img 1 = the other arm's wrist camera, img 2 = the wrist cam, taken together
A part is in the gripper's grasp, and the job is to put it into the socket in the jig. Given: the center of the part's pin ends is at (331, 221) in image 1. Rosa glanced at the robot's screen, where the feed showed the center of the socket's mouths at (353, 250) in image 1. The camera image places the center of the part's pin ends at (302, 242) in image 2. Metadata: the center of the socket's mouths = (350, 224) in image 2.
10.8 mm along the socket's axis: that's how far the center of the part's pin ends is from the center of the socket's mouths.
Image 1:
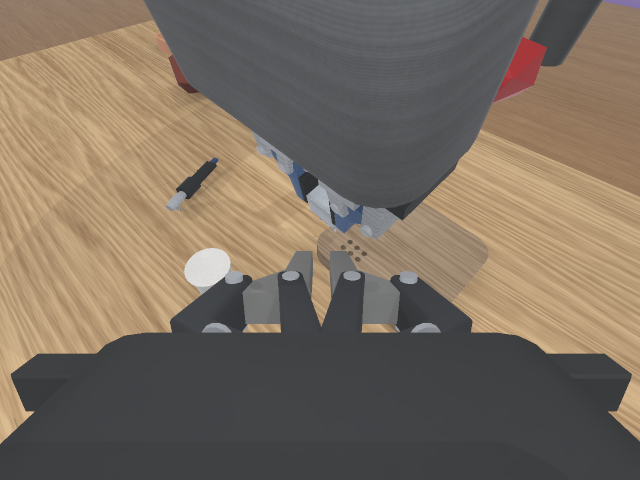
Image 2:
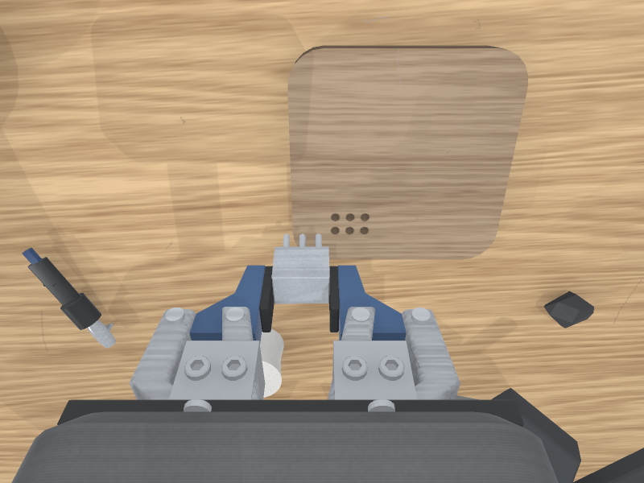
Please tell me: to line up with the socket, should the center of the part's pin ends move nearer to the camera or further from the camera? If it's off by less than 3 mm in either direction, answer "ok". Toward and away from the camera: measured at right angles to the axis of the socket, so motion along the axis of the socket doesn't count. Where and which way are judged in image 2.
ok
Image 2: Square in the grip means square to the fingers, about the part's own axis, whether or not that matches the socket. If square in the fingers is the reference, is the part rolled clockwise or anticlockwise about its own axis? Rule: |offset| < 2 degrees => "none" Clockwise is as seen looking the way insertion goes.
none
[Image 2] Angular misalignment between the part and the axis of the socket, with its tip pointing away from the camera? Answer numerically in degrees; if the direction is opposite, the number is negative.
-13
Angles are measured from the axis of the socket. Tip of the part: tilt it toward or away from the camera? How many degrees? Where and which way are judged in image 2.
Away, 13°
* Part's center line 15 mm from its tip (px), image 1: (328, 205)
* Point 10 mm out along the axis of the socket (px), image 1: (356, 239)
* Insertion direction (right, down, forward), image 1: [-0.01, 0.59, 0.81]
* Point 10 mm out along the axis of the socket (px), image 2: (351, 238)
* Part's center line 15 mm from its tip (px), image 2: (301, 275)
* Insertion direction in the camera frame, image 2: [0.00, -0.48, 0.88]
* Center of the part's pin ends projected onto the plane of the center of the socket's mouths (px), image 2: (304, 227)
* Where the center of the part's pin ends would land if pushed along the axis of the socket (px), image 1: (331, 233)
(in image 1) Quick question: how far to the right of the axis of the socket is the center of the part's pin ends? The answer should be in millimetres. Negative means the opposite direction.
-13.2
